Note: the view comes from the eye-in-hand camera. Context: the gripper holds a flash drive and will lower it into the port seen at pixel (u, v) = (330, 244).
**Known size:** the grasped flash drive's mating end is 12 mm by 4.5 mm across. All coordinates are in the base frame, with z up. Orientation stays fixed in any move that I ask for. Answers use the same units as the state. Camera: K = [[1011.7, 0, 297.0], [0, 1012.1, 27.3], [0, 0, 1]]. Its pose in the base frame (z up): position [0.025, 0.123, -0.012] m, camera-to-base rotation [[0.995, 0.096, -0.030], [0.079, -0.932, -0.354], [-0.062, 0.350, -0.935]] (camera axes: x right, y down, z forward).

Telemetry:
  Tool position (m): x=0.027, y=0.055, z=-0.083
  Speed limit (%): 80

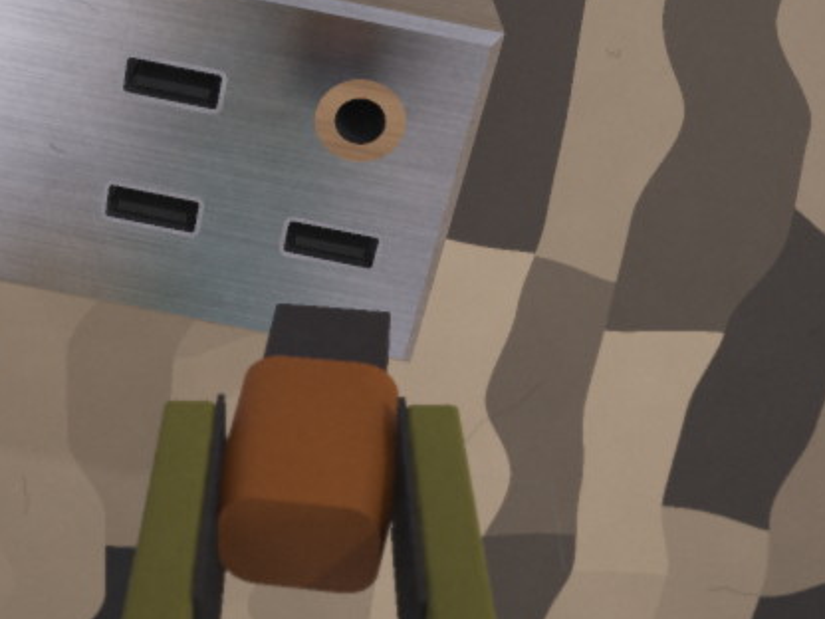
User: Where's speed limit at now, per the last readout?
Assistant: 80%

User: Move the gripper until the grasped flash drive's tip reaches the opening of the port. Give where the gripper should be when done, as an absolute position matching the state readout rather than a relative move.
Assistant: x=0.027, y=0.045, z=-0.114
